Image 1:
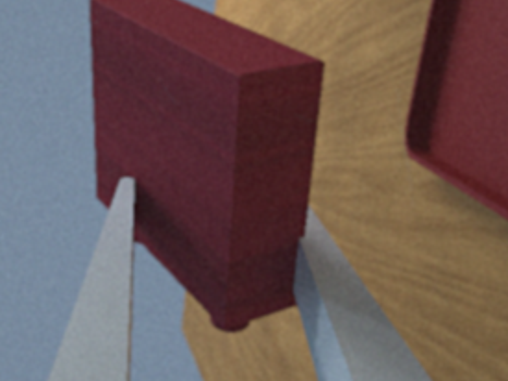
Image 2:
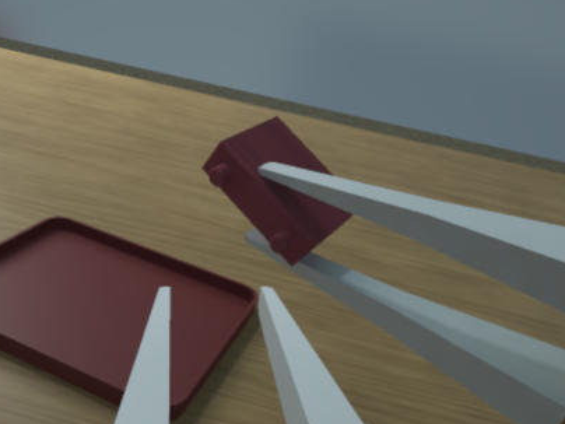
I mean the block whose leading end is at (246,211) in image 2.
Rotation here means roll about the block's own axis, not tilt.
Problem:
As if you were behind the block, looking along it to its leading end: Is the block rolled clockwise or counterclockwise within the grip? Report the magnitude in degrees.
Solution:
27° counterclockwise

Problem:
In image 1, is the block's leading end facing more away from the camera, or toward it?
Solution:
away

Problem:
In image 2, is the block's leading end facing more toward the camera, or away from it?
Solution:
toward
